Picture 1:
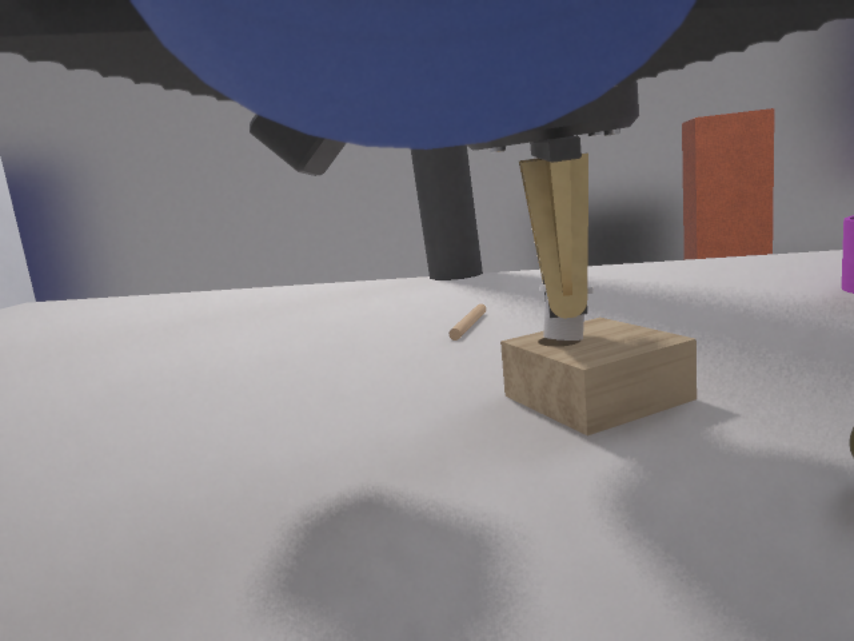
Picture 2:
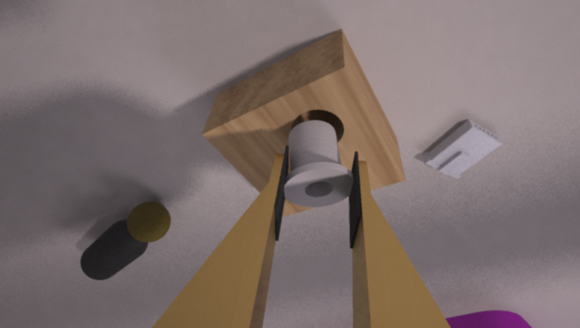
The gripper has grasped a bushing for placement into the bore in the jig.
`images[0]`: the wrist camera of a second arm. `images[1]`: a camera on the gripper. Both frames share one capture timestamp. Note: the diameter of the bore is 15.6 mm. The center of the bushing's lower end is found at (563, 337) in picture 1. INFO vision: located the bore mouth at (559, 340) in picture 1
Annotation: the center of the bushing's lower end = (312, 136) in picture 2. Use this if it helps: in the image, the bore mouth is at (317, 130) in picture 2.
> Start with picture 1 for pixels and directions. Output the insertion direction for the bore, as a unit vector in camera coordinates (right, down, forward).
[0.10, 0.97, 0.21]

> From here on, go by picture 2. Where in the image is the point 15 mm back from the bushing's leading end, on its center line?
(317, 178)

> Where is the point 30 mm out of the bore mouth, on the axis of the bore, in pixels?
(315, 212)

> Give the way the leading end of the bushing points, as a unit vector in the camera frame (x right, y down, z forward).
[-0.06, -0.80, 0.59]

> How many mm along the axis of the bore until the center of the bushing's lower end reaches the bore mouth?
1.5 mm

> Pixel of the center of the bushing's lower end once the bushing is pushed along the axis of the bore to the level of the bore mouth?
(312, 133)

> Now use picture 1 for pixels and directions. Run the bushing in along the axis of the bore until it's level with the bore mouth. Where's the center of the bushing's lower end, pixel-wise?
(563, 341)

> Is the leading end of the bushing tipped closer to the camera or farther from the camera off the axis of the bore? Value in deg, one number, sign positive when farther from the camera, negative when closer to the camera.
-8

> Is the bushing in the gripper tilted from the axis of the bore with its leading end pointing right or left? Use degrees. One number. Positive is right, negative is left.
-7

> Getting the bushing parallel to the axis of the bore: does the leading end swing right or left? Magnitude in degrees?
Right, 7°

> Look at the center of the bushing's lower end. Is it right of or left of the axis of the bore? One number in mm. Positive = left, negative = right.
-1.3

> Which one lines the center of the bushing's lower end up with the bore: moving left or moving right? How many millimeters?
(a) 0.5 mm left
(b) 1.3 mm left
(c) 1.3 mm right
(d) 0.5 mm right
b

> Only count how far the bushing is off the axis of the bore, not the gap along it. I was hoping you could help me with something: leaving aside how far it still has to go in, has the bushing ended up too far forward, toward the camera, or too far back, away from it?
forward

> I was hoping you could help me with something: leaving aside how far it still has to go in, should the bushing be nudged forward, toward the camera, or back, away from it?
back
